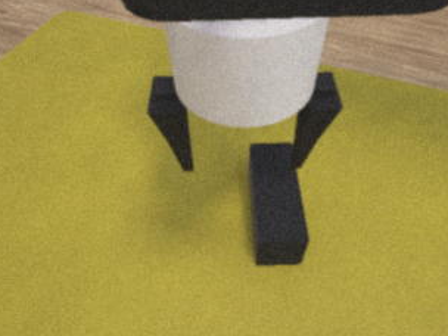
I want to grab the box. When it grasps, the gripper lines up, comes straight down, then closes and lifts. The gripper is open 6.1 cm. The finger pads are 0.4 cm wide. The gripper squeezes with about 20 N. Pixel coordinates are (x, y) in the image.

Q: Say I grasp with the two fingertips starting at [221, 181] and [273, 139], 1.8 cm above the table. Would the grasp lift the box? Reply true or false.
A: false
